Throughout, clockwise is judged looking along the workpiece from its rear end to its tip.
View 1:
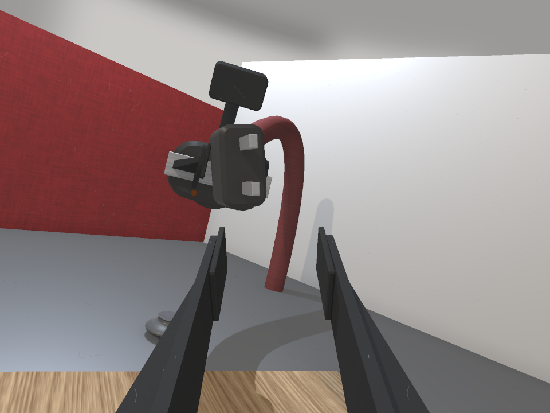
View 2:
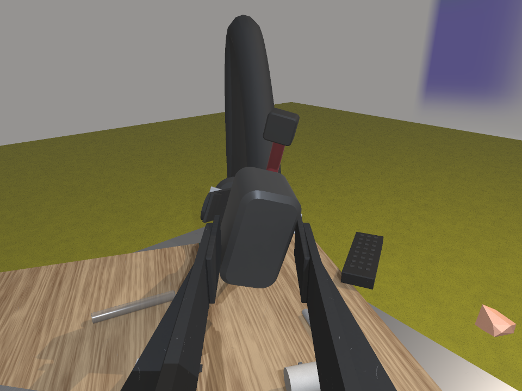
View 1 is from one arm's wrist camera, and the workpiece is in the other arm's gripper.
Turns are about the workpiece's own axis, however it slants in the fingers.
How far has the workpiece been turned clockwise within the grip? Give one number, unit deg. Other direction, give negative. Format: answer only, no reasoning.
16
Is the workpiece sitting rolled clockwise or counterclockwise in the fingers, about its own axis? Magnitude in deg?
Clockwise, 16 deg
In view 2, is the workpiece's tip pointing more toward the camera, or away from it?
Away
